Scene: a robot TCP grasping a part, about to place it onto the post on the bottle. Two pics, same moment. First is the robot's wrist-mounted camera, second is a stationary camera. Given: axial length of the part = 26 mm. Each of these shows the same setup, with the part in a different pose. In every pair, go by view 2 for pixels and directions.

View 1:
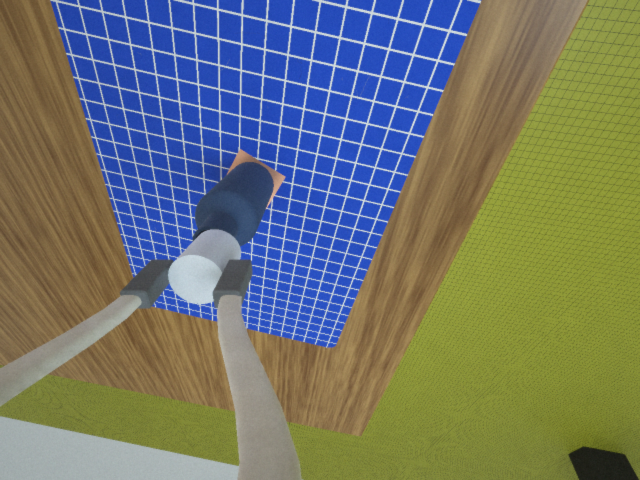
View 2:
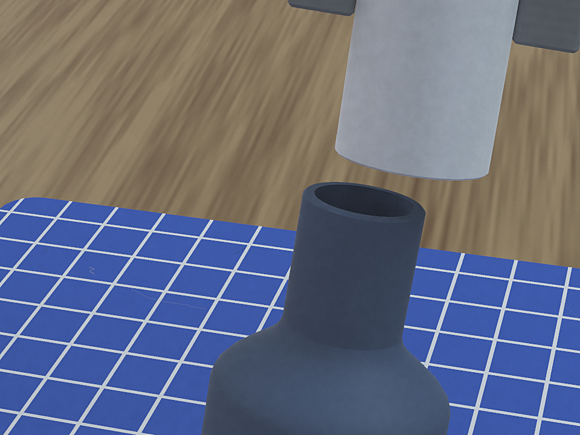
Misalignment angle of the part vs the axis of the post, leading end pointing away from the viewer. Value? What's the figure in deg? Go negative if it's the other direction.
-2

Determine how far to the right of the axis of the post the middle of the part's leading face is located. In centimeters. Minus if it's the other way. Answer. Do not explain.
0.55

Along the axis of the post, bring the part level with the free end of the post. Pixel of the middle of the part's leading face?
(402, 207)

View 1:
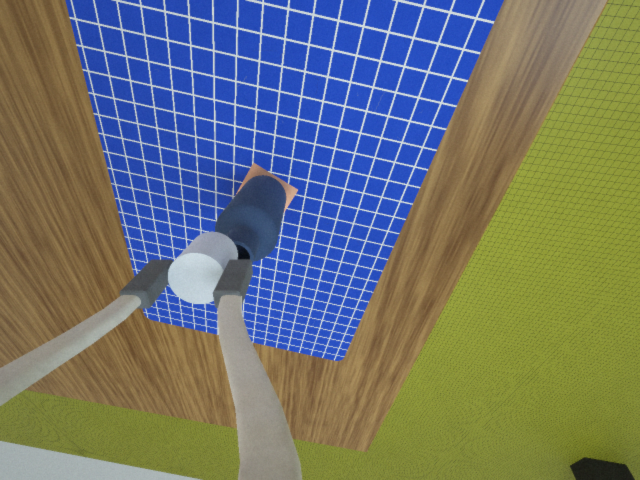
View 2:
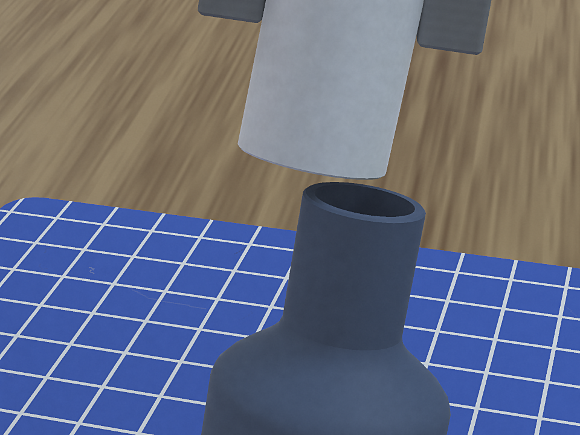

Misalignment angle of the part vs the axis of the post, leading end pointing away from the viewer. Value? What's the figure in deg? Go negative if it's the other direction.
-4

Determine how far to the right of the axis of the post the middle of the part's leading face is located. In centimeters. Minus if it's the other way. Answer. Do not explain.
-0.85

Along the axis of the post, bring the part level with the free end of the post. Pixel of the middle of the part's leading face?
(307, 183)

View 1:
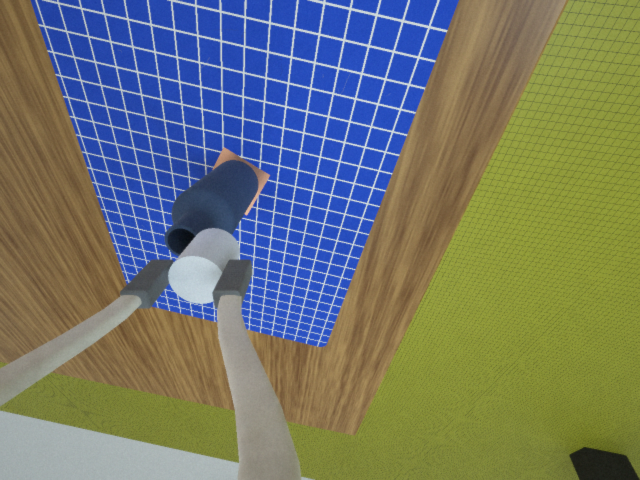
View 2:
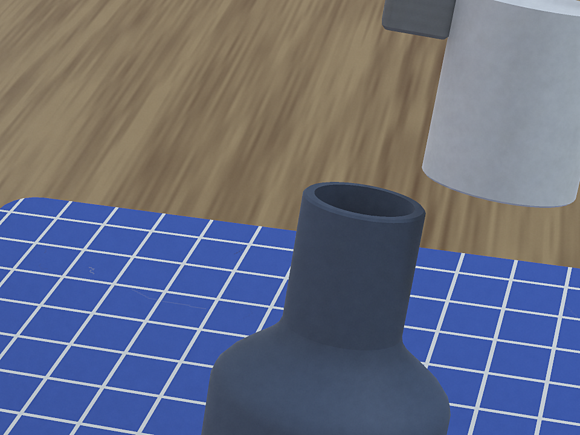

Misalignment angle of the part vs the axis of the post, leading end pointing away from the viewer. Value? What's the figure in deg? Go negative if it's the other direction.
0

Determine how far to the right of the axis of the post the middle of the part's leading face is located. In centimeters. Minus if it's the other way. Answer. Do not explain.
1.80

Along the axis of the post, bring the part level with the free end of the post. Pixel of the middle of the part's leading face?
(490, 222)

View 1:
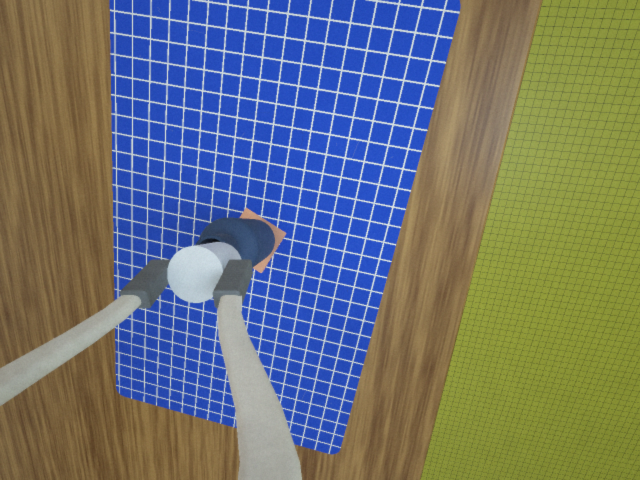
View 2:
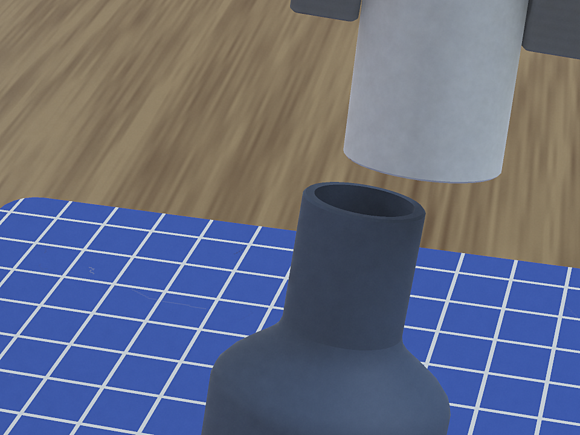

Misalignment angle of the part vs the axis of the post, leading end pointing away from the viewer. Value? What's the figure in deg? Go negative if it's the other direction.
0

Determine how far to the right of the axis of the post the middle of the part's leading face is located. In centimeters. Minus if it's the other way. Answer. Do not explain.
0.69

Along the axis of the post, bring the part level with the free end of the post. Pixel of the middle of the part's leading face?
(411, 217)

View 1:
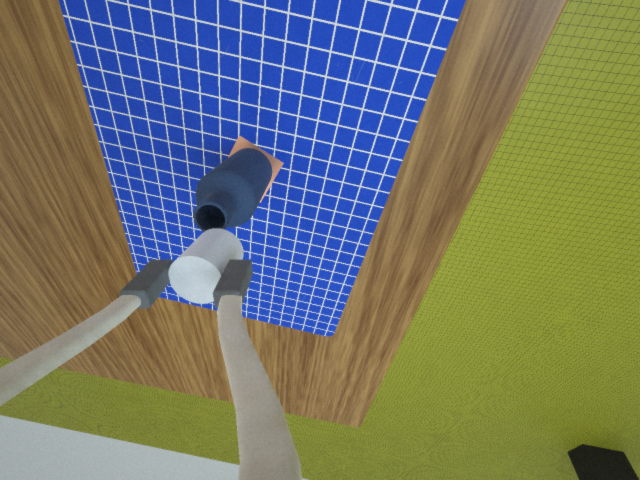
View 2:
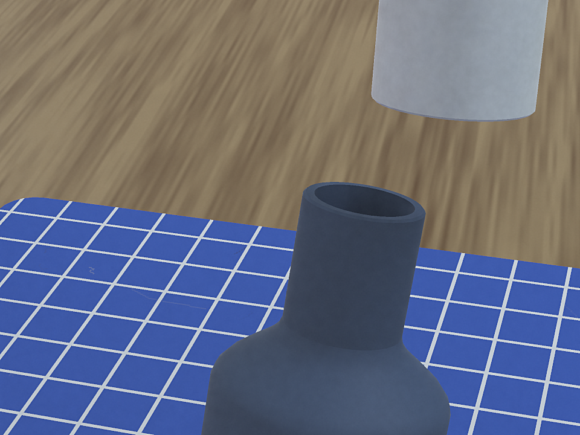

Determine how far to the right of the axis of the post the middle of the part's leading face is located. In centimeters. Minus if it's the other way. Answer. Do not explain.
0.95

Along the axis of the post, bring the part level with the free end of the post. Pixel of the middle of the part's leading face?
(428, 227)
